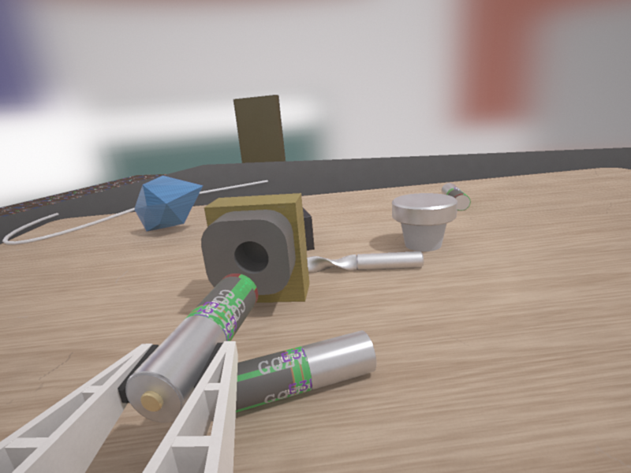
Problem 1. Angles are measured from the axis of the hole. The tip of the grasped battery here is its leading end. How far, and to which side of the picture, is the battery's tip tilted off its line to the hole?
5° to the right
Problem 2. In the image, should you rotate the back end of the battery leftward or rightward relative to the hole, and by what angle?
Rightward, 5°
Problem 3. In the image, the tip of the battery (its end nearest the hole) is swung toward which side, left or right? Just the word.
right
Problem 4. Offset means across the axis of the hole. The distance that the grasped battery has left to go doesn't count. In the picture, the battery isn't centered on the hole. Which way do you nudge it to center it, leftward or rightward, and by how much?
Leftward, 3.9 mm
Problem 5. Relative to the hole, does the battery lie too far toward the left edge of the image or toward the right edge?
It lies too far toward the right edge.
